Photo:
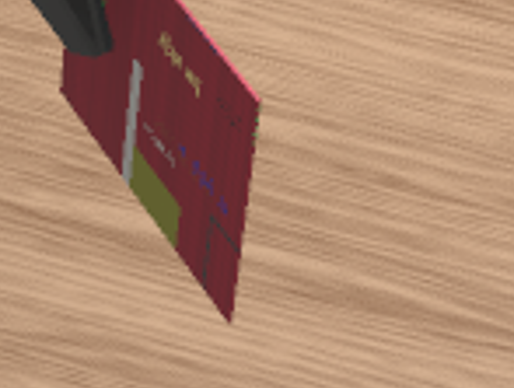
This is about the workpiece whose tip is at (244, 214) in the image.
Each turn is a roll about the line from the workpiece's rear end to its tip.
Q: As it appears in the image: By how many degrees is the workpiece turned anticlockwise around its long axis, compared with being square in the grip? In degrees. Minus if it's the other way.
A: -8

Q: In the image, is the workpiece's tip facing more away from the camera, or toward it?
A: Toward
